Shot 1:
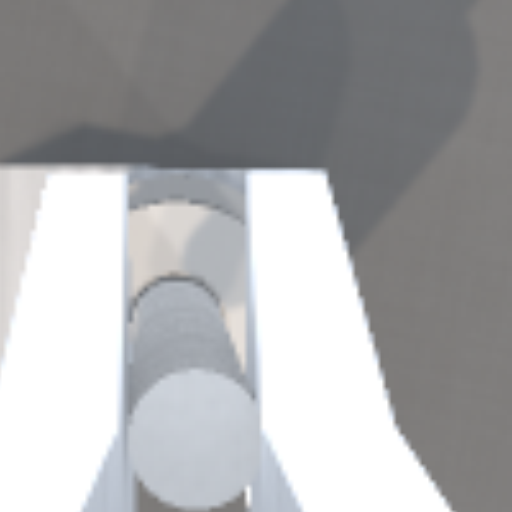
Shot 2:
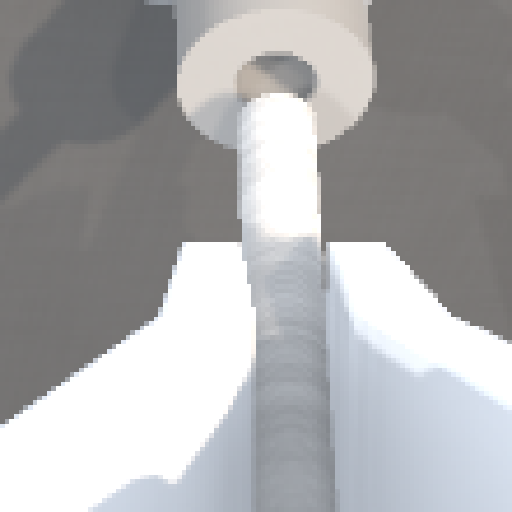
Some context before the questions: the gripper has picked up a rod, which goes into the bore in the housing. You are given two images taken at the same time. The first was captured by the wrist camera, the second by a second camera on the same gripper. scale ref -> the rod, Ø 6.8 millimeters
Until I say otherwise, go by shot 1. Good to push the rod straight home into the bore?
Yes. It's lined up and straight, so guide it straight in.

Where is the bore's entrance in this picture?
(176, 323)

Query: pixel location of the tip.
(177, 326)

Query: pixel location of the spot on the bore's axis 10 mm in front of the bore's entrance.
(175, 333)

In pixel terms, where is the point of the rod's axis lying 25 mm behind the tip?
(184, 369)

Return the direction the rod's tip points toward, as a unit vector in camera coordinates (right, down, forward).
[0.01, 0.10, 0.99]

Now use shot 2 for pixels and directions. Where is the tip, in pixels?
(276, 121)

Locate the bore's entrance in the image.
(275, 84)

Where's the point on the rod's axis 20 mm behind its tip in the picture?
(282, 283)

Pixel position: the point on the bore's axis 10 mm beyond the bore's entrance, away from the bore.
(280, 161)

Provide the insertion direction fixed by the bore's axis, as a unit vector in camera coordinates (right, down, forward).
[0.00, -0.72, 0.70]

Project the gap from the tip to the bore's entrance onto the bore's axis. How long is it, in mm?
4.8 mm

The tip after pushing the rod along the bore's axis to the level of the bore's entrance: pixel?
(274, 85)

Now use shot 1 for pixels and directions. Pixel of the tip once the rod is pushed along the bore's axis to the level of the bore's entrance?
(177, 322)
